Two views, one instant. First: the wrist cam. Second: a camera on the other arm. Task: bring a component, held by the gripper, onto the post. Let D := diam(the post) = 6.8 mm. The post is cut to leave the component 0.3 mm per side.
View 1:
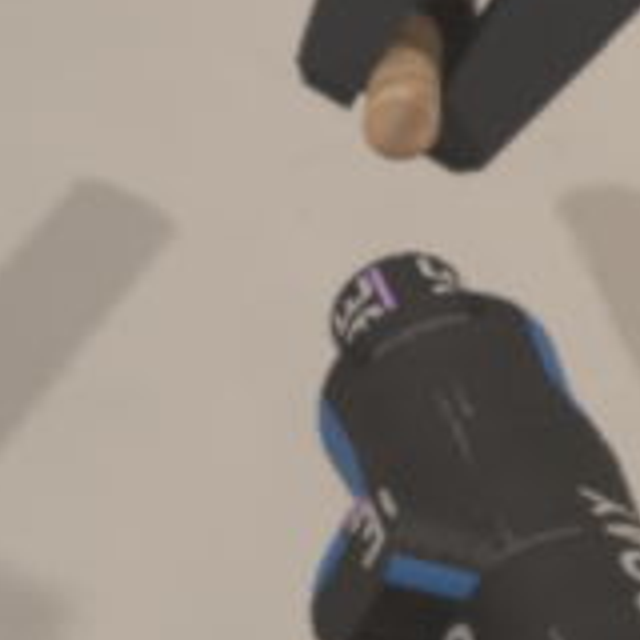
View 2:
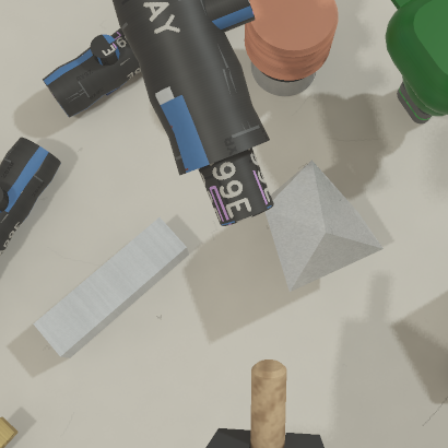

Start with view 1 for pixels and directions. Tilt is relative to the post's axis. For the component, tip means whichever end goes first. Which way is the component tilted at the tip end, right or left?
Left
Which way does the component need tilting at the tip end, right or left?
Right
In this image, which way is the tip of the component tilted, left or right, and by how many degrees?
Left, 15.7 degrees
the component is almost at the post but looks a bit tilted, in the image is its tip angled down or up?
its tip is angled up.
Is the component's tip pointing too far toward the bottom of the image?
No
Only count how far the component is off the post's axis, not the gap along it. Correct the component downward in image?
No
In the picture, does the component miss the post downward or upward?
It misses downward in the picture.
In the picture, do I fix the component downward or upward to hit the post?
Fix it upward in the picture.
